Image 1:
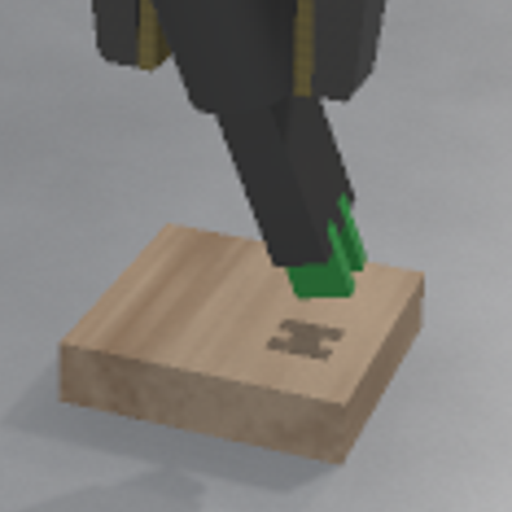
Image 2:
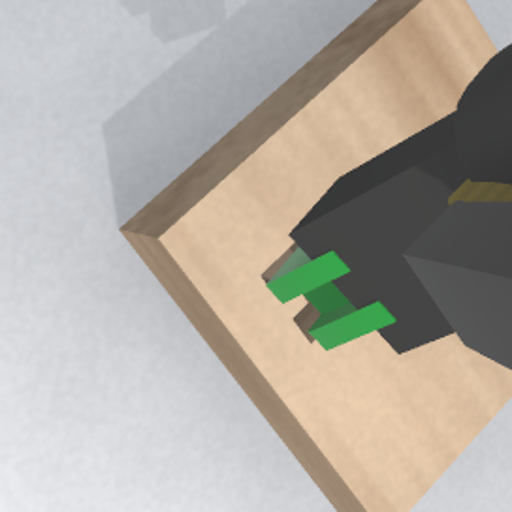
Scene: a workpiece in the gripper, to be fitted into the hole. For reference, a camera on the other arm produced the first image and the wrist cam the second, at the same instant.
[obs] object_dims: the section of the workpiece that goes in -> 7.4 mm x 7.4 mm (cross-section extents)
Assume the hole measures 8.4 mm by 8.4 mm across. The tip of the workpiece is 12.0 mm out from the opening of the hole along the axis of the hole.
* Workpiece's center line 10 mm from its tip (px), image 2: [386, 256]
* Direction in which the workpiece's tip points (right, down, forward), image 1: [0.32, 0.83, 0.46]
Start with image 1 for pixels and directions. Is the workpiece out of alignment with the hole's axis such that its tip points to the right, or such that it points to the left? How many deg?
19 degrees right
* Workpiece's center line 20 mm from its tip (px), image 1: [284, 150]
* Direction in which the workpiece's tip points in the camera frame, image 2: [-0.57, 0.36, 0.74]
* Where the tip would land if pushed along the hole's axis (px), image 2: [251, 272]
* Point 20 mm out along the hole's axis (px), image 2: [442, 307]
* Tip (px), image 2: [319, 288]
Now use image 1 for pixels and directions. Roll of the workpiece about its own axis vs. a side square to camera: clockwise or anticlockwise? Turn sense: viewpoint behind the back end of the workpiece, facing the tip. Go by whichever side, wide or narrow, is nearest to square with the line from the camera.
Clockwise
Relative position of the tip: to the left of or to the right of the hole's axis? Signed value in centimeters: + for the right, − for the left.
0.31
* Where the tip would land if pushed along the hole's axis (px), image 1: [328, 364]
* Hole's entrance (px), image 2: [318, 278]
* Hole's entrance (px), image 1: [305, 339]
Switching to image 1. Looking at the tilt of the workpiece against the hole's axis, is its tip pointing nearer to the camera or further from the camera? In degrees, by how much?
10 degrees further
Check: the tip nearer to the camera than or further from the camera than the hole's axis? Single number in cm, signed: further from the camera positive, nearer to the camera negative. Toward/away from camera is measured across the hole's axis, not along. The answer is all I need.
-0.61
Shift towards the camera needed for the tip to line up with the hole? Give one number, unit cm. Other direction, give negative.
-0.61
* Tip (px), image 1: [332, 279]
